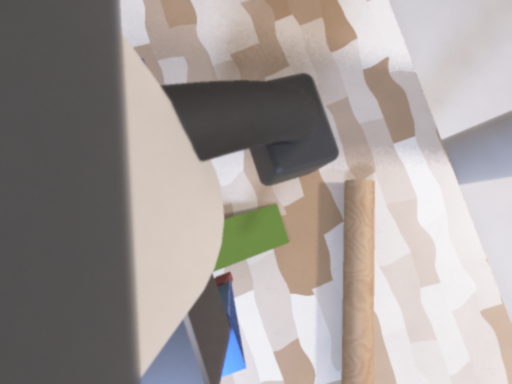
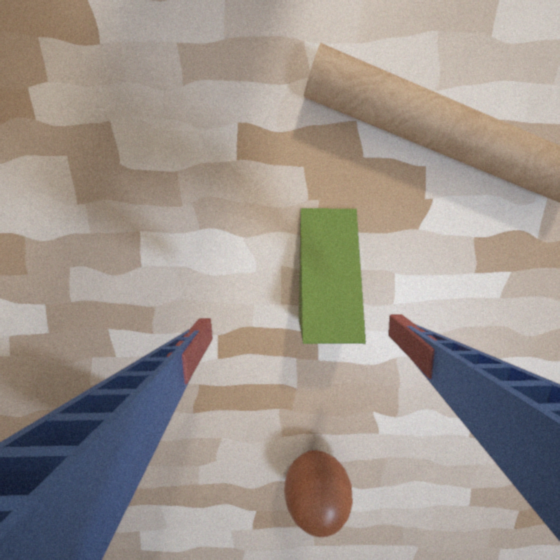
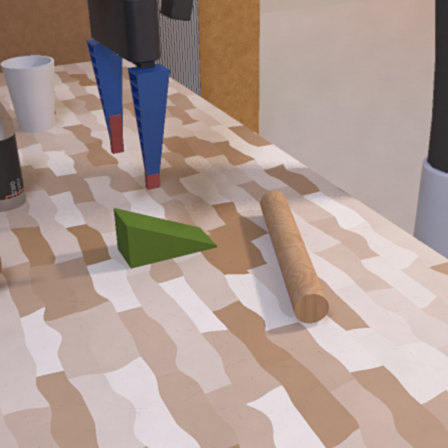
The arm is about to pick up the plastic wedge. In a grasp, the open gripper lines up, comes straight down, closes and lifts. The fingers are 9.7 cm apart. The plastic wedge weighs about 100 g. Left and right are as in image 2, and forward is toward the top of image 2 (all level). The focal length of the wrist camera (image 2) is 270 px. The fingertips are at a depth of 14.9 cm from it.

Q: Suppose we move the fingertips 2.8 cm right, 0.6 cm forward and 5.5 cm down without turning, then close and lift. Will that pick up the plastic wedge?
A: Yes.

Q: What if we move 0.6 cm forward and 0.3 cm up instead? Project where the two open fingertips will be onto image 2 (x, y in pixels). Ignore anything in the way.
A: [210, 320] and [390, 316]

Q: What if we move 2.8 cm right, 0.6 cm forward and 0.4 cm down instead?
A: [263, 316] and [435, 313]

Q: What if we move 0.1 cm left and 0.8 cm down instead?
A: [214, 323] and [381, 320]

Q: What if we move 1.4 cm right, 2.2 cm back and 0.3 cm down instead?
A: [240, 362] and [407, 359]
